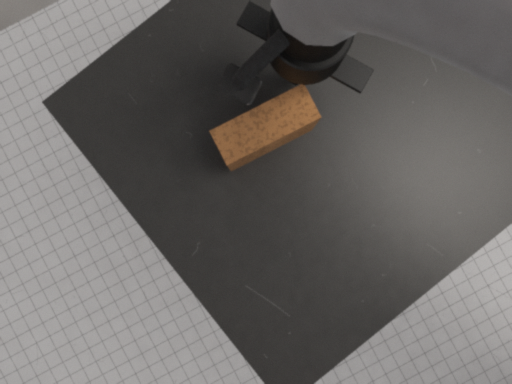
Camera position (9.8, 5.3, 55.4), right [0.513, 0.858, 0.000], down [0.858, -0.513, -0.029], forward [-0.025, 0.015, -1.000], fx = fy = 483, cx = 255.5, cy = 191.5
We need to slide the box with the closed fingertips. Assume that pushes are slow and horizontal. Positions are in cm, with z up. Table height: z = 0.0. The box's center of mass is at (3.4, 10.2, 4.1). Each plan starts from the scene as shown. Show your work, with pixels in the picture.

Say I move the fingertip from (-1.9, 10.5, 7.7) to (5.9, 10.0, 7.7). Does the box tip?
Center of mass: (264, 130)
Path: (240, 77) to (276, 148)
The push is 7.7 cm up, and the edge of the base is 1.9 cm past the center of mass.
Tipping takes table friction over about 0.2, and most tables have more.
Answer: Yes.

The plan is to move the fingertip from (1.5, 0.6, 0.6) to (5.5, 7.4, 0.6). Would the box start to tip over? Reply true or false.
Center of mass: (264, 130)
Path: (182, 164) to (252, 164)
The push is 0.6 cm up, and the edge of the base is 5.4 cm past the center of mass.
Tipping takes table friction over about 9.0, and most tables have less.
Answer: false
